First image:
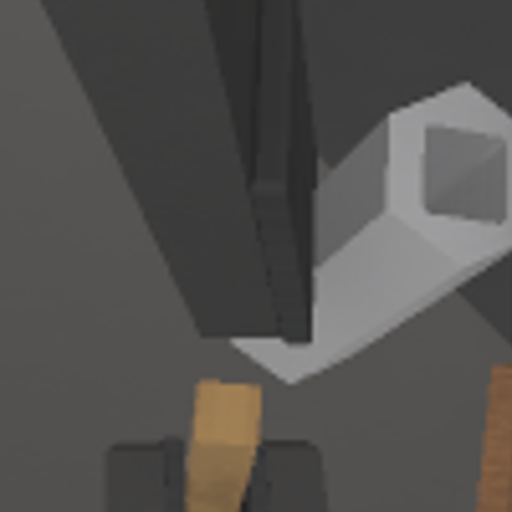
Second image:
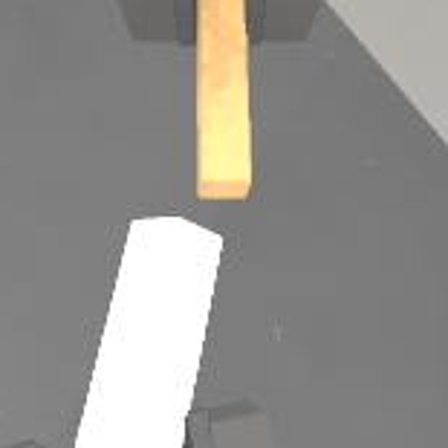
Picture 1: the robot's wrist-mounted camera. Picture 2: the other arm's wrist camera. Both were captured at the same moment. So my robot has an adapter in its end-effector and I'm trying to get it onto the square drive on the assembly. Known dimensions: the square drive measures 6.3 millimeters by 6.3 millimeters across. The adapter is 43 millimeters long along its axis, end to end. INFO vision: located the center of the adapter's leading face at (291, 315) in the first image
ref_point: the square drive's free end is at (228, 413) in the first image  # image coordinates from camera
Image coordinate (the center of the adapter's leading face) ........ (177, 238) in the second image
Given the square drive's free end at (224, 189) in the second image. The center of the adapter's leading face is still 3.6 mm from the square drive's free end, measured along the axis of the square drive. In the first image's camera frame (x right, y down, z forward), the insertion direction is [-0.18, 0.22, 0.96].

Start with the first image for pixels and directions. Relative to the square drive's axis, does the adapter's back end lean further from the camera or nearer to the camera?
nearer

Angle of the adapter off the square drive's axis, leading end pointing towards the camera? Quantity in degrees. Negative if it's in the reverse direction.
-4

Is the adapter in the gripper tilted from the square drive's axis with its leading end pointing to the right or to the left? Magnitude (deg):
left, 13°

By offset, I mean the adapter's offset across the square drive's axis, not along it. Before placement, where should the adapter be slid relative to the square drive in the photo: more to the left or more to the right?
It should be slid more to the left.

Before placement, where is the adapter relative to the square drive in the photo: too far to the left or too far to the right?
It's too far to the right.

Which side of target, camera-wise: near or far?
Far.

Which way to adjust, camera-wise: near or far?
Near.
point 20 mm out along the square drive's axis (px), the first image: (242, 341)
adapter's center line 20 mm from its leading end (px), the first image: (359, 260)
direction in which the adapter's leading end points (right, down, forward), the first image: [-0.37, 0.09, 0.92]
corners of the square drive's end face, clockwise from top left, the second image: (201, 180), (251, 181), (245, 198), (197, 197)
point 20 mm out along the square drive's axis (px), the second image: (227, 344)
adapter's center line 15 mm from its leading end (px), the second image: (154, 342)
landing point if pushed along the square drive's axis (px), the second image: (177, 213)
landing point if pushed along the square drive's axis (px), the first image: (287, 329)
